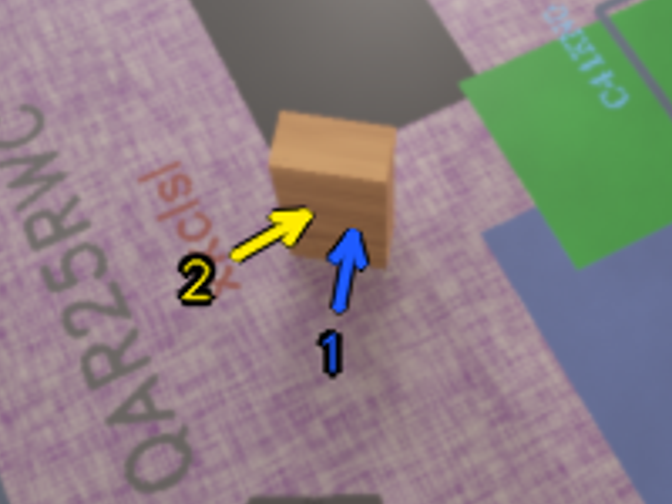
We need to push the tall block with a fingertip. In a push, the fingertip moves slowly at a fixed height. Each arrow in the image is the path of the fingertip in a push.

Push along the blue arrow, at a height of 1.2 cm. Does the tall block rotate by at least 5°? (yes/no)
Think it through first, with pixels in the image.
The push goes from (338, 307) to (353, 234).
In the image, it goes mostly up.
The center of mass is at (338, 197). Projected to the push's height, it's at (341, 224).
The push's line passes right of the center of mass.
Pushing up, right of the center of mass, turns it counterclockwise.
Answer: yes
